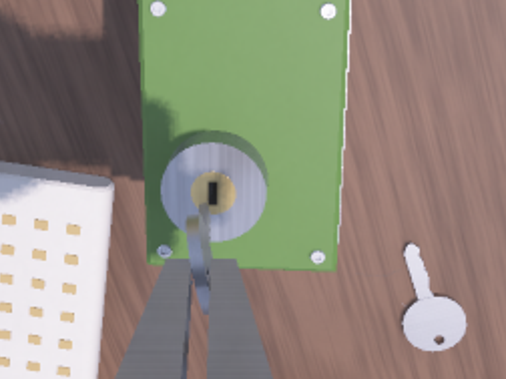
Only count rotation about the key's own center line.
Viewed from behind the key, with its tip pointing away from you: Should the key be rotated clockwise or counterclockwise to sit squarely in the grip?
Clockwise
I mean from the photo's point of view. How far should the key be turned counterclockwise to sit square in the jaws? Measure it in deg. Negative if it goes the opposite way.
-11.1
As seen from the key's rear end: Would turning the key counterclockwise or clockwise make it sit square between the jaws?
Clockwise
